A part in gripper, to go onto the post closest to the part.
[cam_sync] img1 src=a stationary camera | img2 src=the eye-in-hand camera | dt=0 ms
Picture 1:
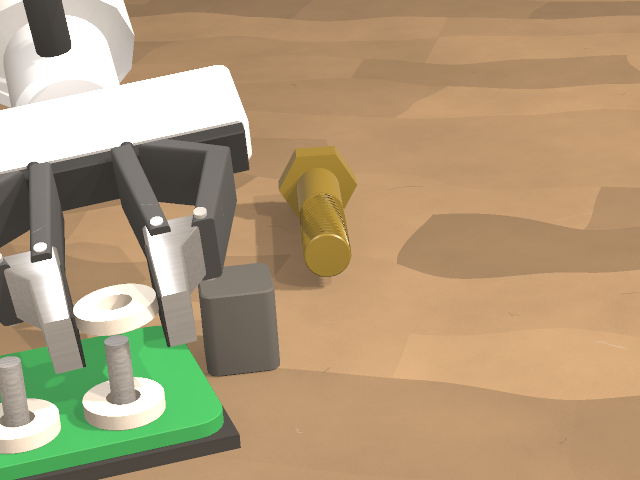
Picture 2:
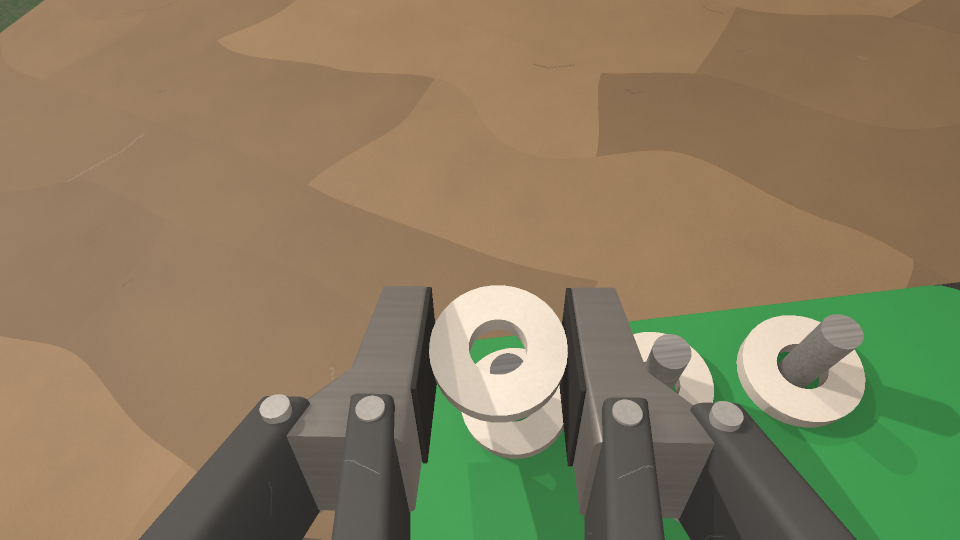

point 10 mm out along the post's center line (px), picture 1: x=113, y=313
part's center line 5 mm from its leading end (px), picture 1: x=114, y=303
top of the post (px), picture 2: x=507, y=370
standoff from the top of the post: 8.5 mm

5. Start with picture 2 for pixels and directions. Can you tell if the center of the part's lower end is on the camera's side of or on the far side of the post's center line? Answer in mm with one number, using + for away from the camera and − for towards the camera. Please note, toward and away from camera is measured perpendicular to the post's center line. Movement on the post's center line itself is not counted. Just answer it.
0.4
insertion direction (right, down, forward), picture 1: [0.06, 0.92, 0.39]
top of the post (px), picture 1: x=116, y=340

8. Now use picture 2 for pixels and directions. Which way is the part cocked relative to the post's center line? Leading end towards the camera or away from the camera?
away

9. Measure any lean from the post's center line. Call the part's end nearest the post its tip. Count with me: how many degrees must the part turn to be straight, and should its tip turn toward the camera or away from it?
1.6 degrees, toward the camera.
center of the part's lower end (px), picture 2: x=498, y=356
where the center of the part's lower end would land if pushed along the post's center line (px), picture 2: x=501, y=370
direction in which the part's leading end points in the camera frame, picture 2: [0.03, 0.50, 0.87]

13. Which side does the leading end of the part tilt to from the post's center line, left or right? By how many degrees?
5.0 degrees left

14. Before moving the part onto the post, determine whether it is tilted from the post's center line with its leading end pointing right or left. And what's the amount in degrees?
5.0 degrees left
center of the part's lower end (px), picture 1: x=117, y=316
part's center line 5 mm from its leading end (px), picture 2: x=498, y=347
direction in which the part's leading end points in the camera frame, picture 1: [0.15, 0.91, 0.39]
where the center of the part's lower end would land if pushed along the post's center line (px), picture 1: x=120, y=340

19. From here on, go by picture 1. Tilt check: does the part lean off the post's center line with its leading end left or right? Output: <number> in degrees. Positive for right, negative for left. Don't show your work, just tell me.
5.2

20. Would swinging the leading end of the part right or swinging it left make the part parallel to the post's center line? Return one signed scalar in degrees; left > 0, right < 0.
5.2
